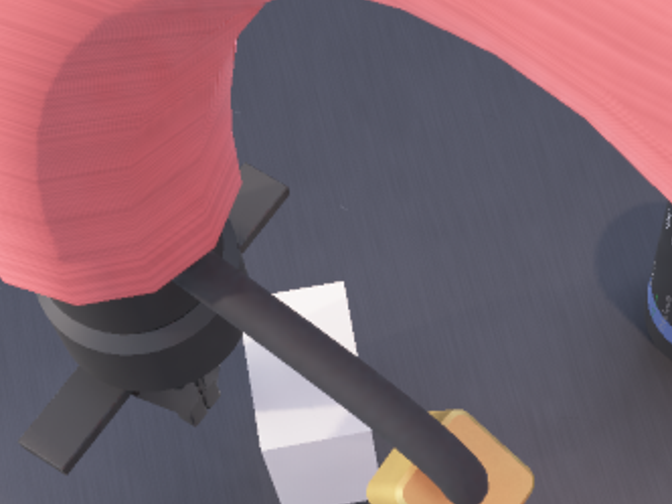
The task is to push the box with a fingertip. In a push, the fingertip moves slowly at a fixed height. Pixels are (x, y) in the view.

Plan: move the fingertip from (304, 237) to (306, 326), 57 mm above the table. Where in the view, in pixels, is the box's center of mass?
(313, 402)

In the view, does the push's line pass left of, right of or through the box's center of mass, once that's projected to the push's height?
Through it

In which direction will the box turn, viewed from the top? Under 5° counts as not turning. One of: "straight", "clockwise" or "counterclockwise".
straight
